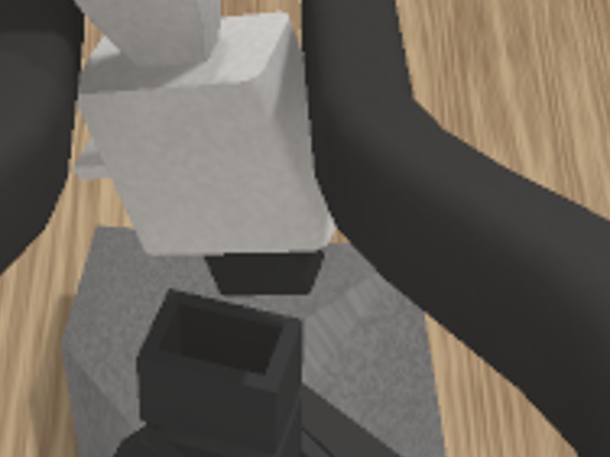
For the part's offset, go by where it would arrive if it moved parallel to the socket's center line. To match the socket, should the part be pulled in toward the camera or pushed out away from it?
Pulled in
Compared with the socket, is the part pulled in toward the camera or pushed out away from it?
Pushed out
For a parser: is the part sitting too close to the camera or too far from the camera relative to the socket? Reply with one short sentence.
It is too far from the camera.
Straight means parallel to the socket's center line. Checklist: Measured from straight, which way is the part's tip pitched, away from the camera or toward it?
The tip is pitched 6° toward the camera.
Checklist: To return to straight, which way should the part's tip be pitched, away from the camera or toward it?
The tip should be pitched 6° away from the camera.
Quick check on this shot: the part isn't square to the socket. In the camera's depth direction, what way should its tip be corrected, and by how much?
Away from the camera, 6°
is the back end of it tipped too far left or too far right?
left
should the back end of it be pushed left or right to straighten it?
right
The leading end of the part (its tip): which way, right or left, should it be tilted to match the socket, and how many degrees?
Left, 18°
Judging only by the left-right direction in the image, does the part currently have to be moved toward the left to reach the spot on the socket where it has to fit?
Yes
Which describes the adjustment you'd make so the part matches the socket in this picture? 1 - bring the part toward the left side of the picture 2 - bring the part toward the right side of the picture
1
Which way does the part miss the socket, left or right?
right
